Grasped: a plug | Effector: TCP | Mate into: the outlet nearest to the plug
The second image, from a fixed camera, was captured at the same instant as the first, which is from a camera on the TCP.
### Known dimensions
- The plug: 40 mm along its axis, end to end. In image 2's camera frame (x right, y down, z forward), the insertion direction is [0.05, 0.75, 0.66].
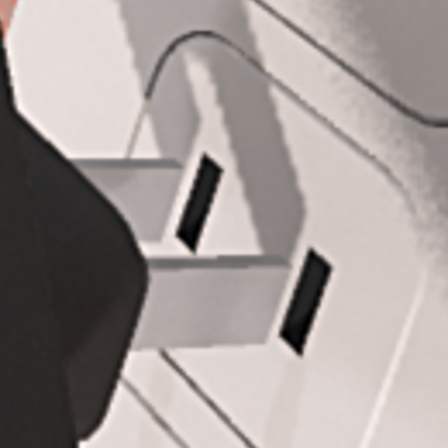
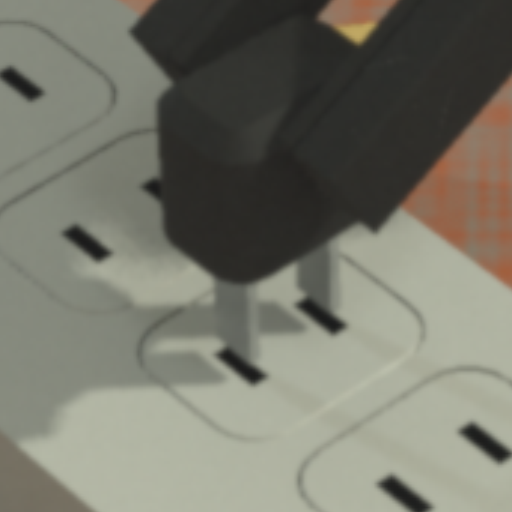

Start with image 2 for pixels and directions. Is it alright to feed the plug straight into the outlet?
Yes. It's lined up and straight, so guide it straight in.
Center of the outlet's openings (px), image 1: [250, 250]
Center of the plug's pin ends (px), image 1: [222, 248]
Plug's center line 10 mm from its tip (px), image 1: [116, 250]
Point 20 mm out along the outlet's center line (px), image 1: [34, 253]
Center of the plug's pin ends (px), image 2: [278, 325]
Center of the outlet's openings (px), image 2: [281, 340]
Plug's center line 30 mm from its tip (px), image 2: [271, 135]
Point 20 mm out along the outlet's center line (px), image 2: [276, 216]
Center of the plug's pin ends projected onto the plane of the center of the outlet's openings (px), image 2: [279, 341]
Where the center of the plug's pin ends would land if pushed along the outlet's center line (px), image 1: [248, 247]
